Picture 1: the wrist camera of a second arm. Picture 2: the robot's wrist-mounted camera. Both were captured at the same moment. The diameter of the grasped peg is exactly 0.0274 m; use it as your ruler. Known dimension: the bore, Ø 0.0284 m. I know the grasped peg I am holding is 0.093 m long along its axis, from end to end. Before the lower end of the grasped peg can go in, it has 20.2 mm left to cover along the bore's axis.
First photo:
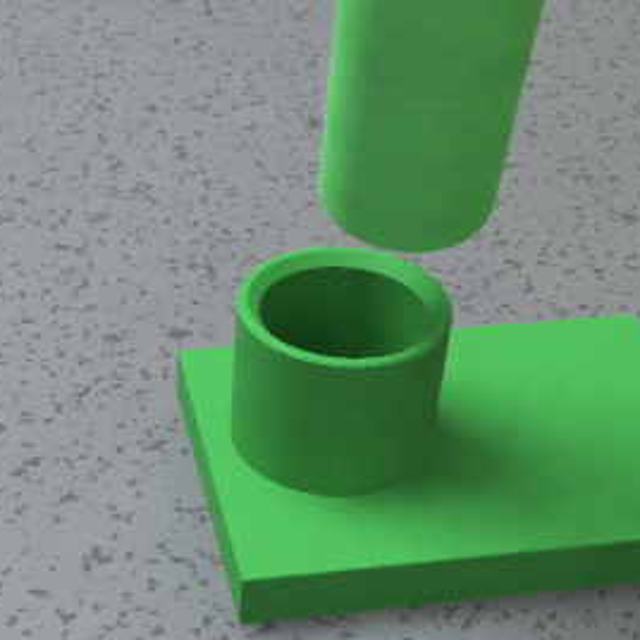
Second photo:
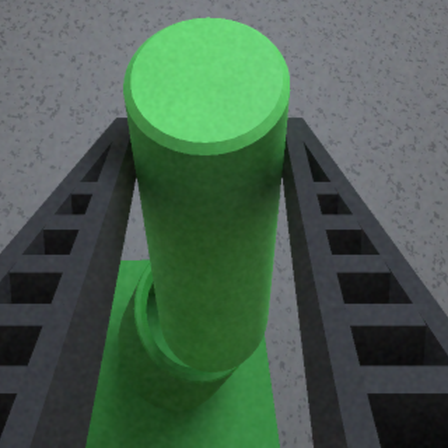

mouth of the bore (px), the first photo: (344, 302)
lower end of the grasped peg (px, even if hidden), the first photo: (405, 193)
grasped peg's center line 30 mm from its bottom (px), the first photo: (433, 34)
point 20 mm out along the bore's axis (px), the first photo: (356, 193)
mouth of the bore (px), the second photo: (197, 306)
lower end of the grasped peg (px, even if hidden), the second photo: (213, 310)
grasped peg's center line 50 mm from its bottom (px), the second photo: (210, 209)
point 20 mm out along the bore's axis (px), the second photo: (216, 278)
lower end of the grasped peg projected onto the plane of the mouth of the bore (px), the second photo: (194, 337)
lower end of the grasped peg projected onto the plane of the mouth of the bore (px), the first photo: (390, 303)

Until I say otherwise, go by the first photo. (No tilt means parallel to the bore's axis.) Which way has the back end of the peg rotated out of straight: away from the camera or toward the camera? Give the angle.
Toward the camera, 16°

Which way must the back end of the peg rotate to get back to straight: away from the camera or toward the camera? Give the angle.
Away from the camera, 16°

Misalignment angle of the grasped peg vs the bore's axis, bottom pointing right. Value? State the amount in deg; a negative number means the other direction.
-1

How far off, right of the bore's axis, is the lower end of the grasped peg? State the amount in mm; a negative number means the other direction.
+7.6

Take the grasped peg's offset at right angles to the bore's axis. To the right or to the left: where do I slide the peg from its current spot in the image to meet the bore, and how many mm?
To the left, 7.6 mm
